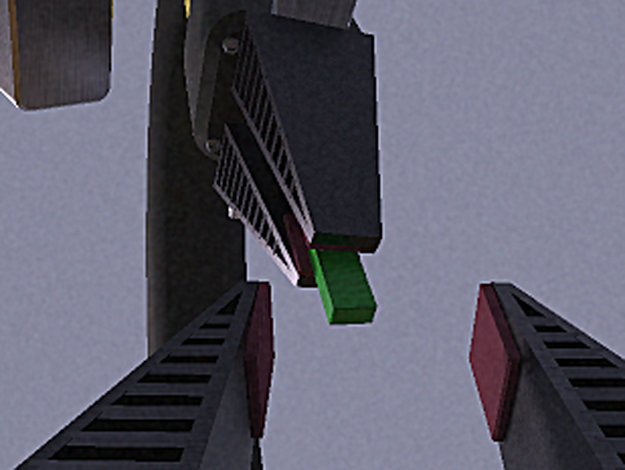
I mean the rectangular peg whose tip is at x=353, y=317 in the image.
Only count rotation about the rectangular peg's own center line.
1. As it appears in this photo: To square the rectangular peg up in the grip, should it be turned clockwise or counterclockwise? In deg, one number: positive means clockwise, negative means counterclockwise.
+7
